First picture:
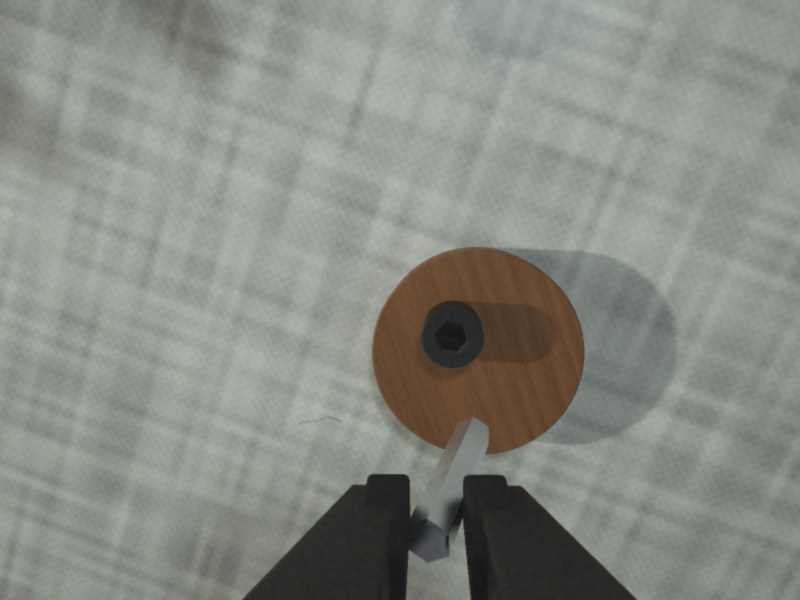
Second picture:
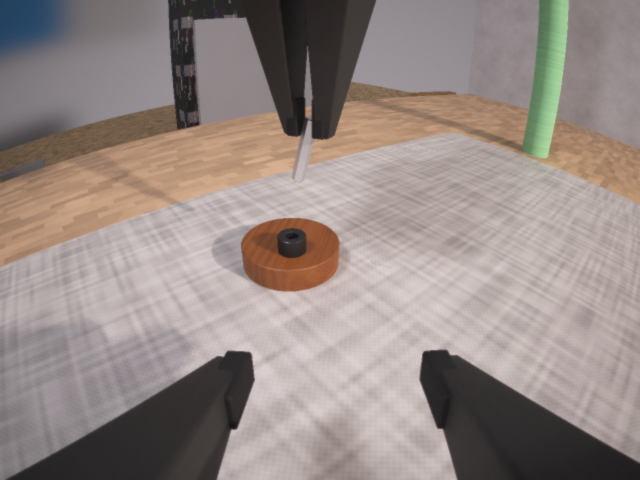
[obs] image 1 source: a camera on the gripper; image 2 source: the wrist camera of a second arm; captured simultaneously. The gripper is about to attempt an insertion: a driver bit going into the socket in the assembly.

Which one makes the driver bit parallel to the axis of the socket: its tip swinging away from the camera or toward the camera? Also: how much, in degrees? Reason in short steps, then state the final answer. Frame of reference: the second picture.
Tip at [297, 179]
30 mm back along its center line: [310, 124]
If it were straight, that would be at [297, 122]
The difference has a component of 1.3 px toward the camera
At about 0.48 px/mm, that's 1.3 / 0.48 = 2.7 mm
Its tail end leans asin(2.7 / 30) = 5° that way, so its tip points away from the camera
Final answer: 5° toward

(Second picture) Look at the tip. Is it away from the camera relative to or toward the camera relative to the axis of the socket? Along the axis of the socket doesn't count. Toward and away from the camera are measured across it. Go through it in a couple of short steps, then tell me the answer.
The second picture: tip at [297, 179], socket at [291, 235]
The first picture: tip at [473, 432], socket at [452, 338]
Let g be the gap along the axis, d the offset away from the second picture's camera, and s the offset to the right in the second picture
s ≈ 3.6 mm
In the second picture it looks 28.0 mm out along the axis: 0.86 g + 0.52 d - 0.01 s = 28.0
In the first picture it looks 17.9 mm out along the axis: 0.24 g + 0.79 d + 0.56 s = 17.9
Solving: g = 25.0 mm, d = 12.5 mm
Final answer: away

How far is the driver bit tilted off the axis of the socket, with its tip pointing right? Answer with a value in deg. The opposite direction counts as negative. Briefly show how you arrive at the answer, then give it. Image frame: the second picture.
Tip at [297, 179]
30 mm back along its center line: [310, 124]
If it were straight, that would be at [297, 122]
The difference has a component of 13.2 px right
At about 2.12 px/mm, that's 13.2 / 2.12 = 6.2 mm
Its tail end leans asin(6.2 / 30) = 12° that way, so its tip points left
Final answer: -12

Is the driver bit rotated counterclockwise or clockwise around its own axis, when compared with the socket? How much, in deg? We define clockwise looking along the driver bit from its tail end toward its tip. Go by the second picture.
18° clockwise
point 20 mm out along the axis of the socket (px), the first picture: [451, 361]
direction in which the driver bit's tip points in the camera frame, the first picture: [0.30, -0.20, 0.93]
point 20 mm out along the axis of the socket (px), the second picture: [290, 199]
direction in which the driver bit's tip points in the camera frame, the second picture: [-0.23, 0.79, 0.57]
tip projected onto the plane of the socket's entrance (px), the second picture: [298, 222]
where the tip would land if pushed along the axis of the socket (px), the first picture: [469, 388]

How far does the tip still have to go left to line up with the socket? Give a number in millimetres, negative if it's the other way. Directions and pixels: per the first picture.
+3.6
